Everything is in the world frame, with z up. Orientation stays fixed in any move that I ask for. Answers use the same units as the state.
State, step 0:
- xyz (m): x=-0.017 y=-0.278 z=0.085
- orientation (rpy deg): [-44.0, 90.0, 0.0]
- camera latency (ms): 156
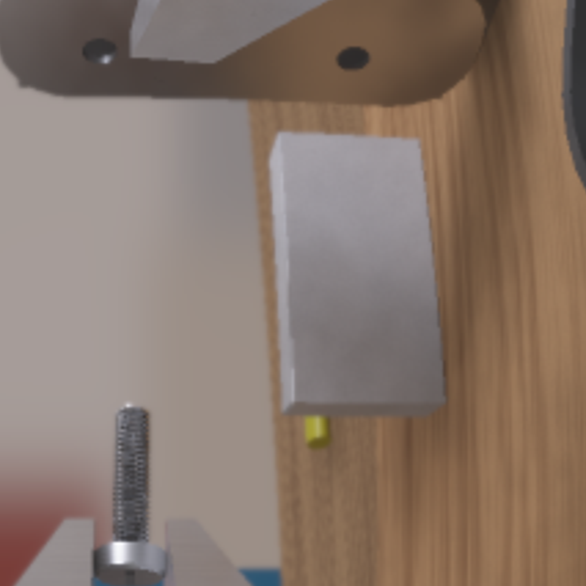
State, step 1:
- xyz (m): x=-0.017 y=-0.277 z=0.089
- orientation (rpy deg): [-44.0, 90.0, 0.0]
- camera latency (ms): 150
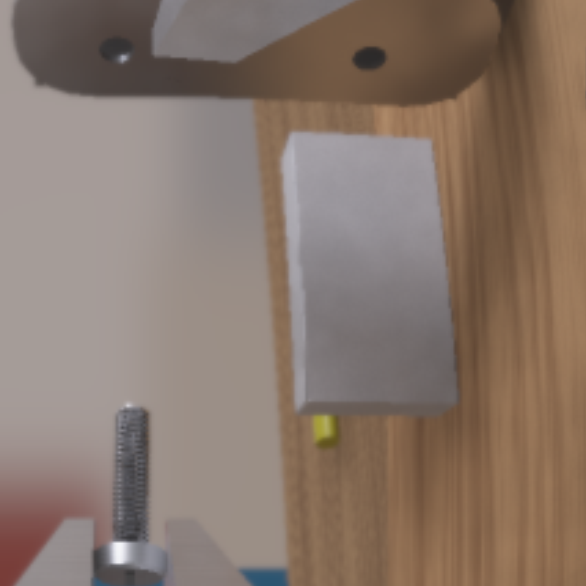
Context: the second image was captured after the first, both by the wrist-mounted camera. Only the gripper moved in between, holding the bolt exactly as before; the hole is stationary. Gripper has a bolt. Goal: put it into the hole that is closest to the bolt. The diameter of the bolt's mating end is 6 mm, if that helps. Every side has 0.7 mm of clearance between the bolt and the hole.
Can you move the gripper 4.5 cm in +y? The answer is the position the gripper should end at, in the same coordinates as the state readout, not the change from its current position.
x=-0.017 y=-0.232 z=0.089
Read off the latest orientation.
[-44.0, 90.0, 0.0]
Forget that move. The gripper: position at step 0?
x=-0.017 y=-0.278 z=0.085
